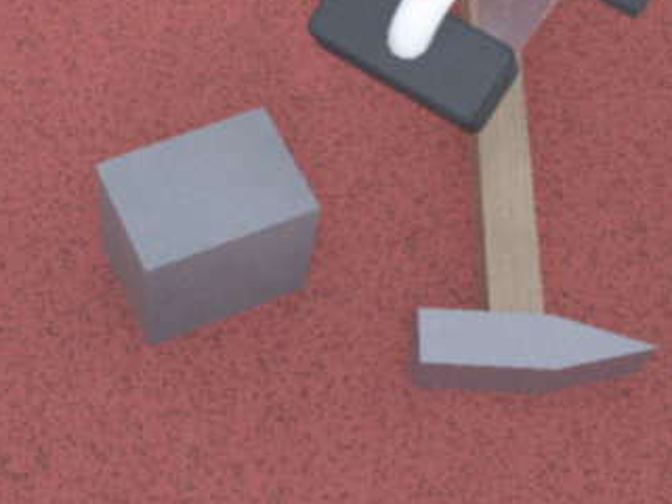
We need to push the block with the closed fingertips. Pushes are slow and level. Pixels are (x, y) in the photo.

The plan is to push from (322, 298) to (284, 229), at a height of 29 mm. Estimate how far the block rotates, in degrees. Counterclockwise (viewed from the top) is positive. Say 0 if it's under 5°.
30
